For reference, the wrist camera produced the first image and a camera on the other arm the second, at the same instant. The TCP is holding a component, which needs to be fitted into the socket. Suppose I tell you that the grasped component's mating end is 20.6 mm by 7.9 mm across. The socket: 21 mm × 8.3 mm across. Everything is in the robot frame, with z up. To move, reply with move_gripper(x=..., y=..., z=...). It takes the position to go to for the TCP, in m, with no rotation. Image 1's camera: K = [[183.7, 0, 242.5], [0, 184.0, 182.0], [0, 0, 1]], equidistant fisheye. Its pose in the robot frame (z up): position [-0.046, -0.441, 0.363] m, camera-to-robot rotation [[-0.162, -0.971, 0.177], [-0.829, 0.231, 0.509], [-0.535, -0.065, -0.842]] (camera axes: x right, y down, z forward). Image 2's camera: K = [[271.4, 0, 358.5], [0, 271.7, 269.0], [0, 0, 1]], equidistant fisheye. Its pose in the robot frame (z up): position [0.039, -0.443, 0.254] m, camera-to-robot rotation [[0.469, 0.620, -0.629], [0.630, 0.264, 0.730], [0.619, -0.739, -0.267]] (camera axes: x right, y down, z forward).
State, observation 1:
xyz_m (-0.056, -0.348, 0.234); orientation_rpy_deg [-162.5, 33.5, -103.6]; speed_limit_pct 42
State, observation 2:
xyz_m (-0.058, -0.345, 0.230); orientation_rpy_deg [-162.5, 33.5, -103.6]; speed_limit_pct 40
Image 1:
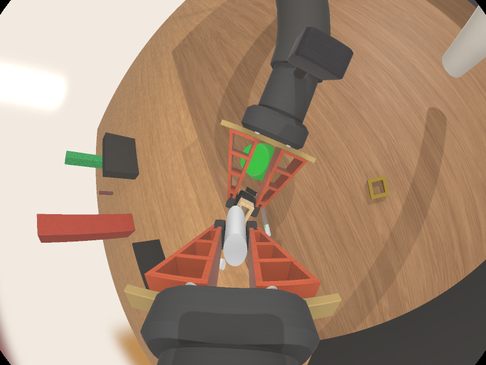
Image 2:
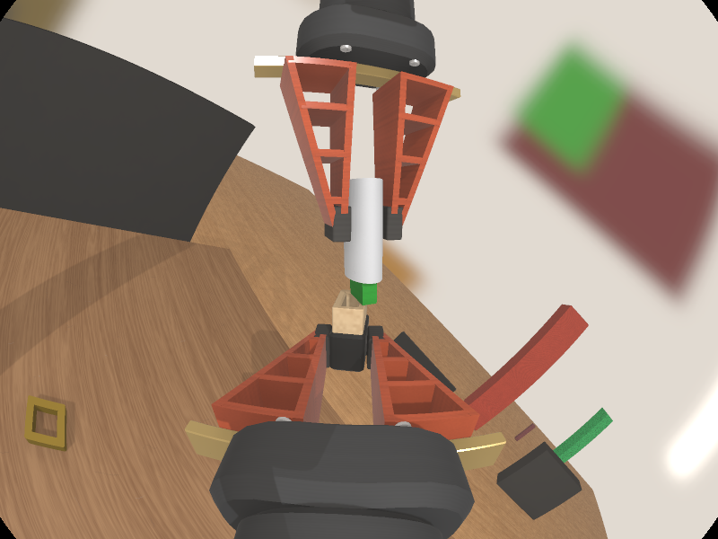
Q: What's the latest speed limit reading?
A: 40%

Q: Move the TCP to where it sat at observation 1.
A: move_gripper(x=-0.056, y=-0.348, z=0.234)
